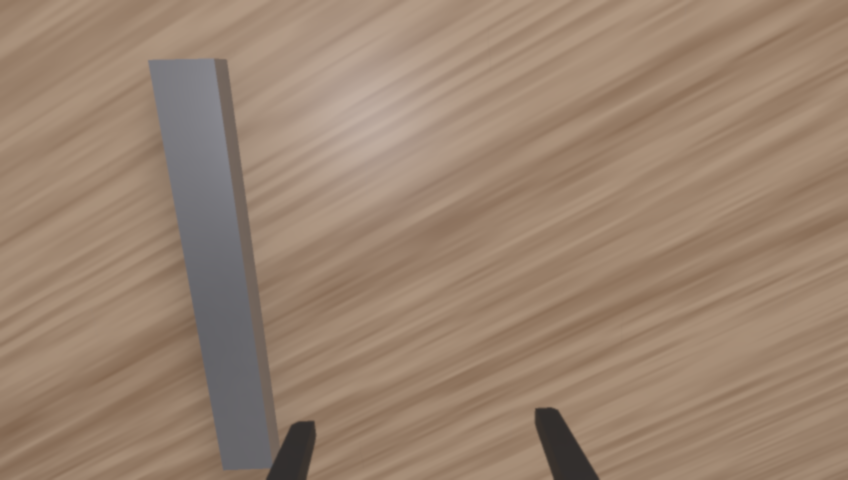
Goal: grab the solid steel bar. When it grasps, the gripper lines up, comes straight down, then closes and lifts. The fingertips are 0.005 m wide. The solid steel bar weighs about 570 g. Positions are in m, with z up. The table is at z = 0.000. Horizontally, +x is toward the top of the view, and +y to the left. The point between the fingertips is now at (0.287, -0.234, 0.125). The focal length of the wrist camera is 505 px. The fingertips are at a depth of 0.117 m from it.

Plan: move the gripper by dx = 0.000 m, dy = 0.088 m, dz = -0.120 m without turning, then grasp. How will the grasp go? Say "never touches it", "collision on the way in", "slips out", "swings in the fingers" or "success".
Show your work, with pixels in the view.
Open fingertips: (166, 253) and (279, 248)
Their height above the table: 0.005 m
Way in: clear.
The fingers overlap it by 0.010 m from their tips.
Width at the pads: 0.024 m
Once gripped, the pads press on it head-on.
Weight: about 570 g
Center of mass: (224, 285), 0.016 m horizontally from the middle of where it's gripped
The pads can hold that.
Answer: success
